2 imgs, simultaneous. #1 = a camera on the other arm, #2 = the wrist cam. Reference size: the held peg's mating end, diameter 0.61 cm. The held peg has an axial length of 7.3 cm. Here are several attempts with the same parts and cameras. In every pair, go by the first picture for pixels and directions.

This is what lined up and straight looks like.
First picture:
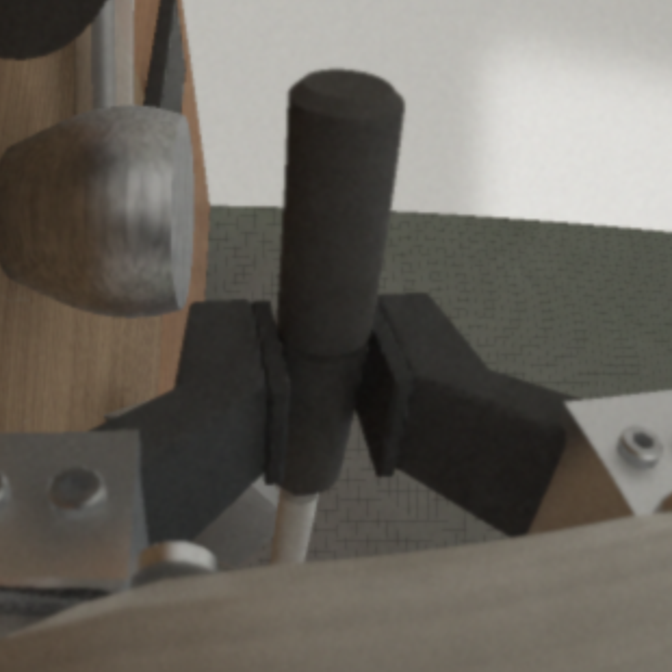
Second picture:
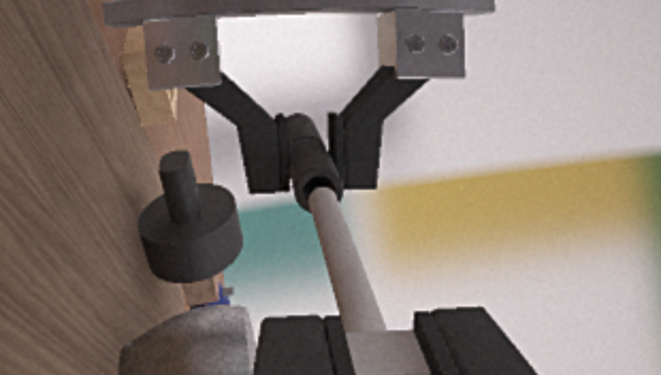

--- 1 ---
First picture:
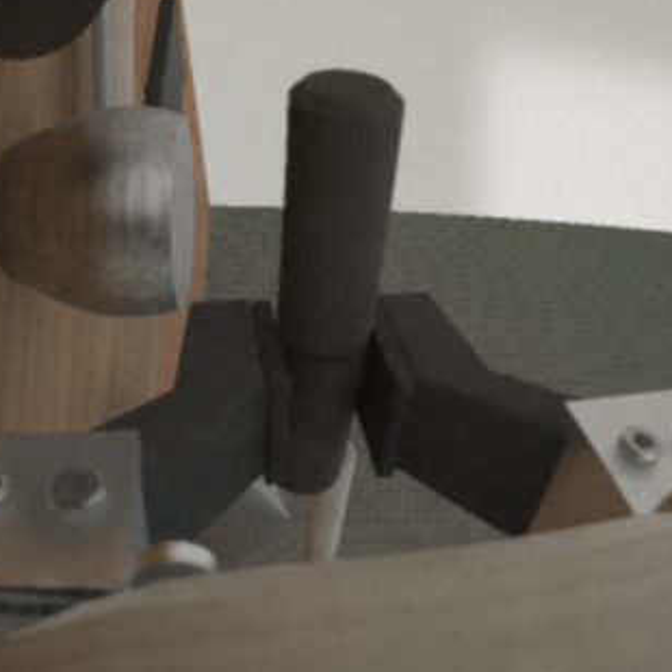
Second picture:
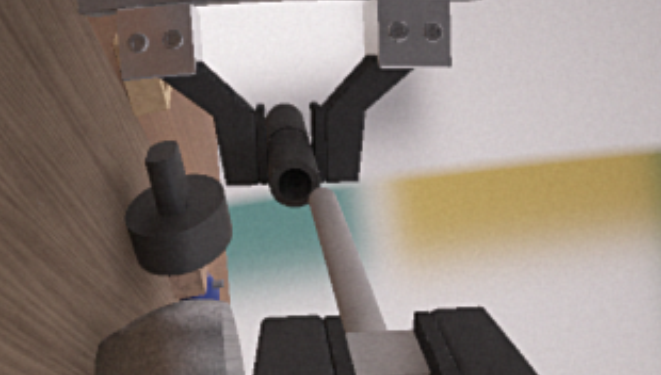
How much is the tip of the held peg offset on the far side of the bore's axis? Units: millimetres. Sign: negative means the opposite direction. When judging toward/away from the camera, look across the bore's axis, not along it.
4.9

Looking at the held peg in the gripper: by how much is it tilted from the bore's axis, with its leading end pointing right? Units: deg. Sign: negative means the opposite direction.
-2
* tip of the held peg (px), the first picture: (336,449)
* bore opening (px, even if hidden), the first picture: (303,465)
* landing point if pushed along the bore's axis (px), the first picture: (337,445)
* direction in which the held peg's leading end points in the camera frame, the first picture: [-0.08, -0.77, -0.63]

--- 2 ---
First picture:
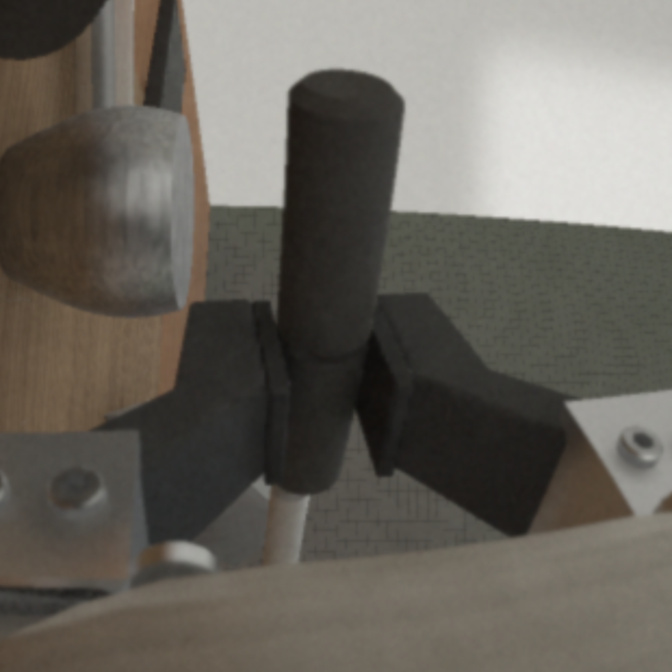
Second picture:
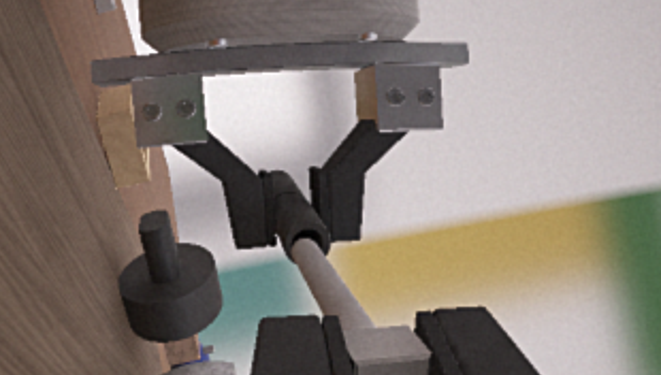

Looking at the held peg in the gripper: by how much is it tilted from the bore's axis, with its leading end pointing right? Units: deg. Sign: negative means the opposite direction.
-1
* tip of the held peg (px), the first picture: (291,483)
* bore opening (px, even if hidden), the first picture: (303,465)
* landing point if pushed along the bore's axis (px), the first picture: (293,465)
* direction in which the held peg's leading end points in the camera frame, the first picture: [-0.04, -0.82, -0.57]

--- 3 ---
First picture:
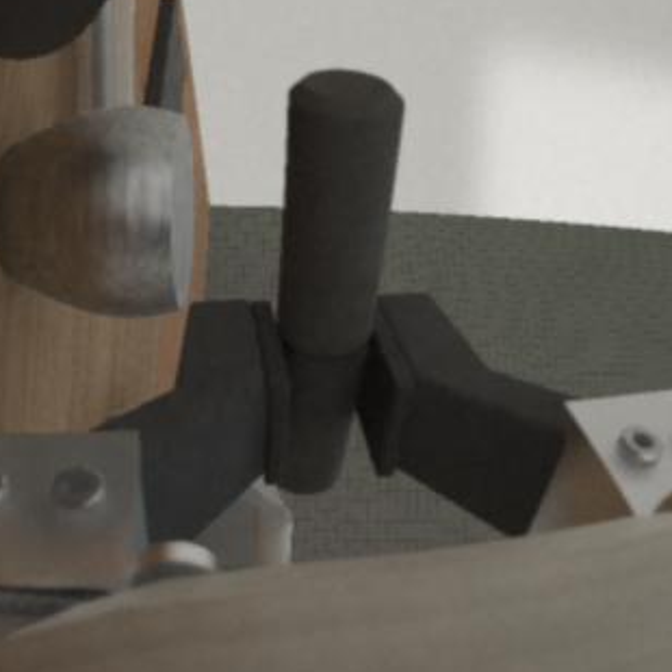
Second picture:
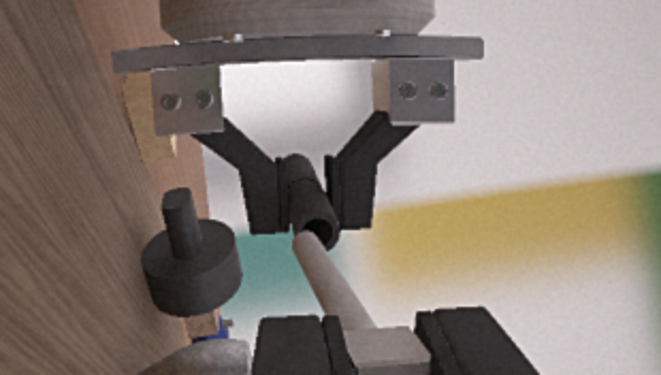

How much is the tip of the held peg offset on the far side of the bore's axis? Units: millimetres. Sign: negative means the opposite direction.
-2.5

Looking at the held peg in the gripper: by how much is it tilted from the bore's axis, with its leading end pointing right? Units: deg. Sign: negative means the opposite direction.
-4
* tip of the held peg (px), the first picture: (272,513)
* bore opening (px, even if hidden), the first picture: (303,465)
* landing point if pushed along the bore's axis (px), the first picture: (276,475)
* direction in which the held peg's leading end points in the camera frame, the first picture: [-0.10, -0.84, -0.54]

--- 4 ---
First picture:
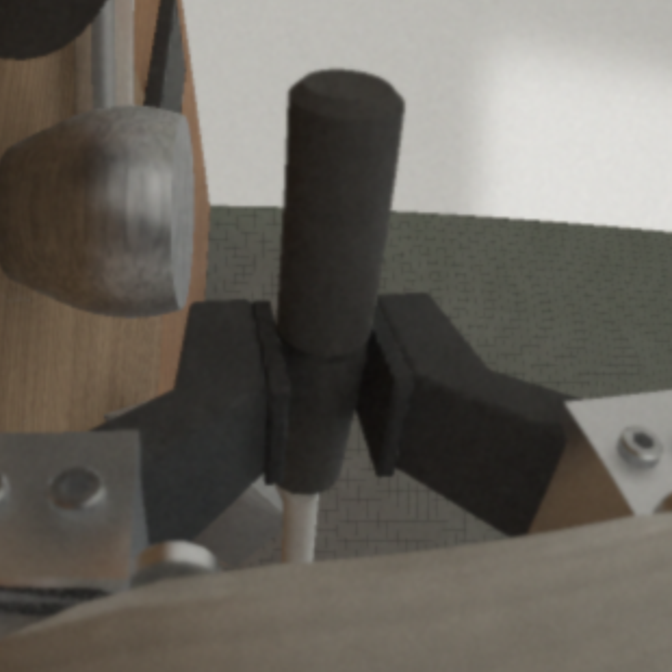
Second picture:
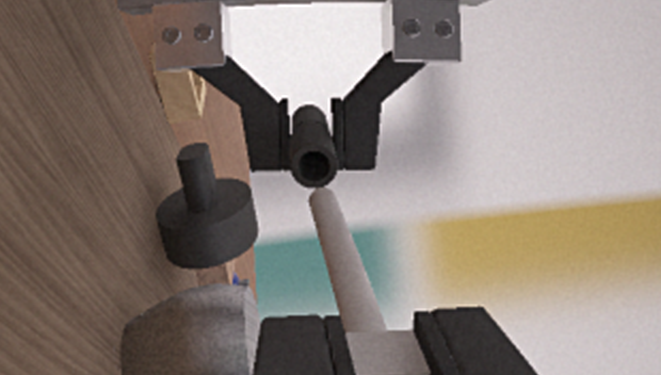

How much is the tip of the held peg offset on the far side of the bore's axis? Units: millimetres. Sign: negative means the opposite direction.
4.7

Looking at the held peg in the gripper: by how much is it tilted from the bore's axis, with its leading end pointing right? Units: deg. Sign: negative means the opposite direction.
-4
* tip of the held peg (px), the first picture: (300,485)
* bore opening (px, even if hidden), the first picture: (303,465)
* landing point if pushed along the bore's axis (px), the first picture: (307,441)
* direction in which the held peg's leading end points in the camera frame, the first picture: [-0.13, -0.73, -0.68]

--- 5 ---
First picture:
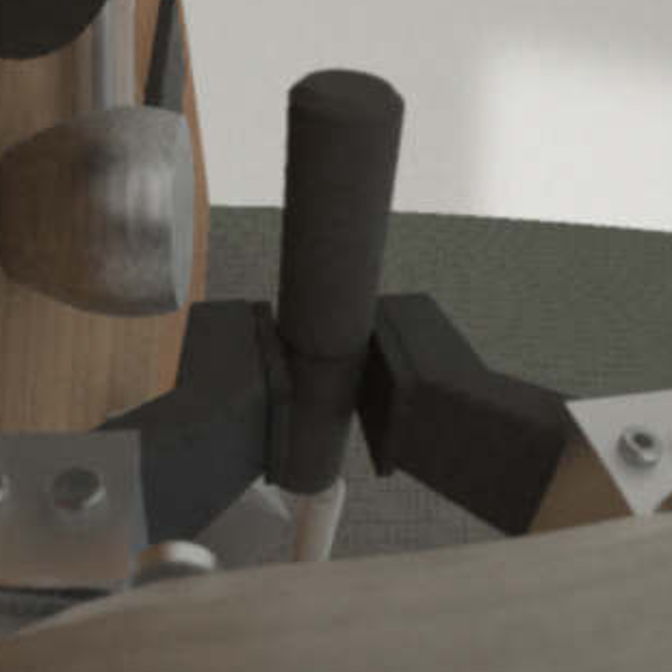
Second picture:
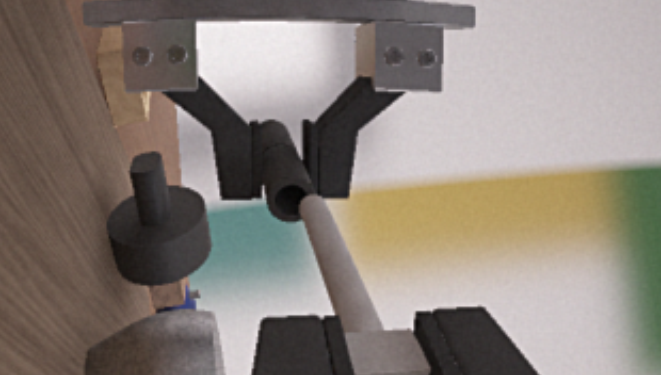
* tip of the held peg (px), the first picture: (326,484)
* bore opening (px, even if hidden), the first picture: (303,465)
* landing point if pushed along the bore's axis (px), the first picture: (330,465)
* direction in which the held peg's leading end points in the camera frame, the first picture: [-0.04, -0.78, -0.62]
